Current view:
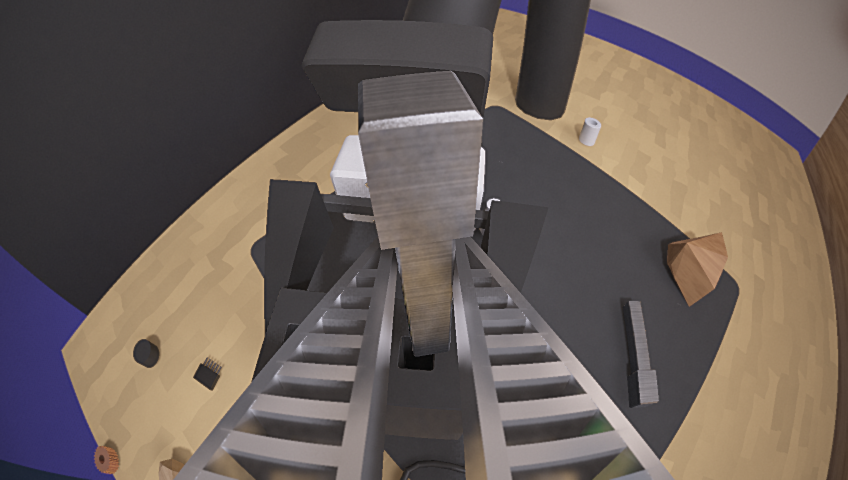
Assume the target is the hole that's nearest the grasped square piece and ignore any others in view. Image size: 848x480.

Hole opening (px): (416, 352)
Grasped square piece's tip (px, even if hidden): (429, 338)
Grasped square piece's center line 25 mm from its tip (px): (426, 303)
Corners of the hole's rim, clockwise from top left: (401, 336), (435, 338), (432, 370), (397, 367)
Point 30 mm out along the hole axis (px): (414, 315)
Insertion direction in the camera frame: [0.00, 0.65, 0.76]
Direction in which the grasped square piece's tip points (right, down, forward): [0.04, 0.65, 0.76]
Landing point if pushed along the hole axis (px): (428, 348)
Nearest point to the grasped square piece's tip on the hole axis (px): (416, 343)
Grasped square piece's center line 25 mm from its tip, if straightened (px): (430, 303)

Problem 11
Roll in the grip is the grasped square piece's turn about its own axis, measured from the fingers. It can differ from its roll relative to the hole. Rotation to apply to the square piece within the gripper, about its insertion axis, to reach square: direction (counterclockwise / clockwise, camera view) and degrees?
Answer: clockwise, 9°

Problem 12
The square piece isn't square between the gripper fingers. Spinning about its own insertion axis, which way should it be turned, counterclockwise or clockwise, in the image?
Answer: clockwise

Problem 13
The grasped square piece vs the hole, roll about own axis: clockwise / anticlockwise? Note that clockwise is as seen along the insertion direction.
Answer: Anticlockwise

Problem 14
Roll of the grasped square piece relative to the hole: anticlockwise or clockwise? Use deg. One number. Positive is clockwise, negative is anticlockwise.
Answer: -13

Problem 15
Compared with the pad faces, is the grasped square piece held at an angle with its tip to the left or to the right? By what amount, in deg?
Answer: Right, 2°

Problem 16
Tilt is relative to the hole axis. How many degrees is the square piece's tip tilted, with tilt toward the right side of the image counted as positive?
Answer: 2°

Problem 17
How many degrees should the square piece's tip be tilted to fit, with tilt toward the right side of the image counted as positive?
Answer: -2°

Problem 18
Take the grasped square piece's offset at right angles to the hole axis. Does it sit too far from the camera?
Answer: Yes.

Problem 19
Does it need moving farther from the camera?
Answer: No.
